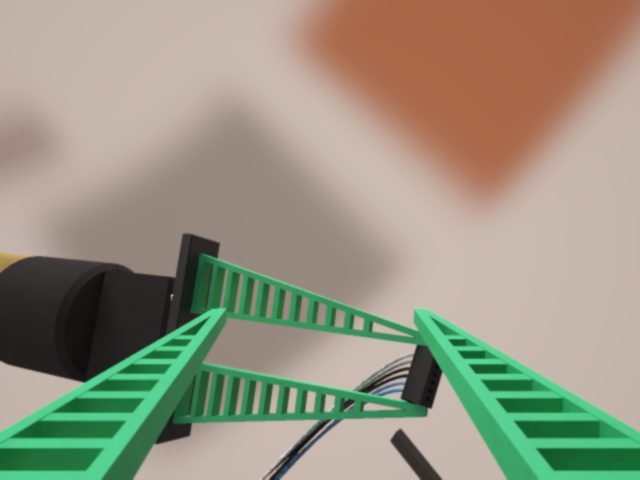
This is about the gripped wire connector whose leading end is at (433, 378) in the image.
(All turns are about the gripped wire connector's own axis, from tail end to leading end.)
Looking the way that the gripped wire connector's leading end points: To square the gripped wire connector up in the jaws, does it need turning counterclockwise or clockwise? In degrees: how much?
Clockwise, 13 deg
